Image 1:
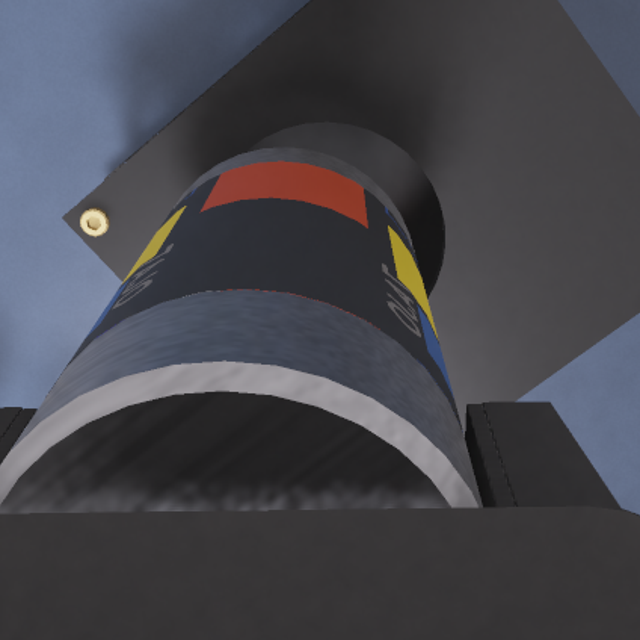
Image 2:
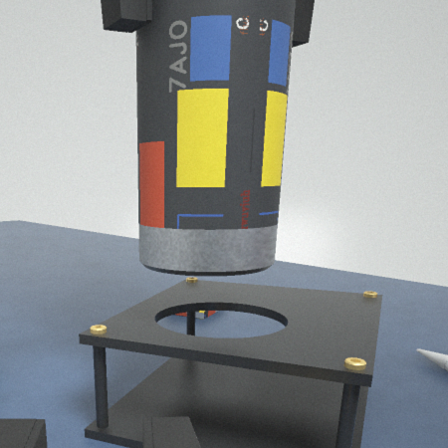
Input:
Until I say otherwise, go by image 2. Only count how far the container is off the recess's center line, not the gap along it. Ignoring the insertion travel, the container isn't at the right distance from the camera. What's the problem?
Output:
It's too close to the camera.
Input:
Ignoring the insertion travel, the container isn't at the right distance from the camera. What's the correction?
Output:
Move it farther from the camera.
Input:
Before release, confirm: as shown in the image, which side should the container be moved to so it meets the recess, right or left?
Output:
Right
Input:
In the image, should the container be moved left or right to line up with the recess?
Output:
Right
